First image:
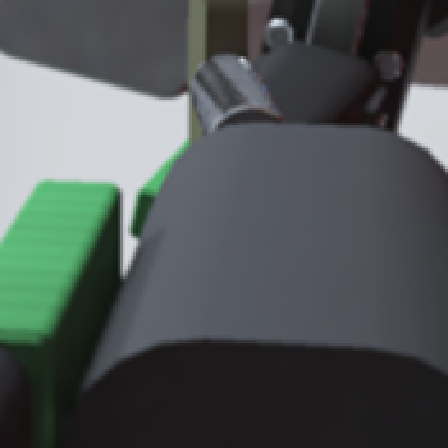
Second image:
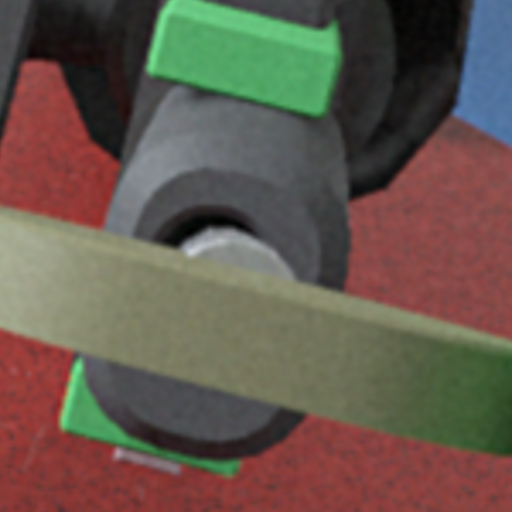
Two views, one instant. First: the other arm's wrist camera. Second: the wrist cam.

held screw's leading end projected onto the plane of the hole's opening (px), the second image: (237, 221)
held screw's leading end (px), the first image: (249, 144)
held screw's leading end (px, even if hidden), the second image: (223, 292)
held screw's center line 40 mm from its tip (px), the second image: (238, 332)
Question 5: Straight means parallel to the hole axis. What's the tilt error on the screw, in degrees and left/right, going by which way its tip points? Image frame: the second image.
3.3° left
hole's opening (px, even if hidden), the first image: (280, 219)
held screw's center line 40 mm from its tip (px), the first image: (210, 52)
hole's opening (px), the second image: (211, 271)
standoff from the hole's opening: 2.35 cm
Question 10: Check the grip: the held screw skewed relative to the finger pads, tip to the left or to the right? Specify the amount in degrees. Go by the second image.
left, 3.0°
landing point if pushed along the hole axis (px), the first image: (230, 227)
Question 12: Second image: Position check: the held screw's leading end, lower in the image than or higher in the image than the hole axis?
higher
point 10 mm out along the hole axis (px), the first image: (286, 181)
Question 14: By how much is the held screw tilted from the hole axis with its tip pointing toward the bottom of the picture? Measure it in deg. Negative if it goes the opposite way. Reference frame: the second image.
10.3
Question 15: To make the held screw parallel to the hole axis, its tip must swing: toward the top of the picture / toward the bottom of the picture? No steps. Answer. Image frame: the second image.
up
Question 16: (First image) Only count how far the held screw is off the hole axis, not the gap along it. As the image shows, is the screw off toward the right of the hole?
No
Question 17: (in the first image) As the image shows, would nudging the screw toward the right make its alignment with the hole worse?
No
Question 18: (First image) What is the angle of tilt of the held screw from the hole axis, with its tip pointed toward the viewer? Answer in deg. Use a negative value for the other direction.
2.6
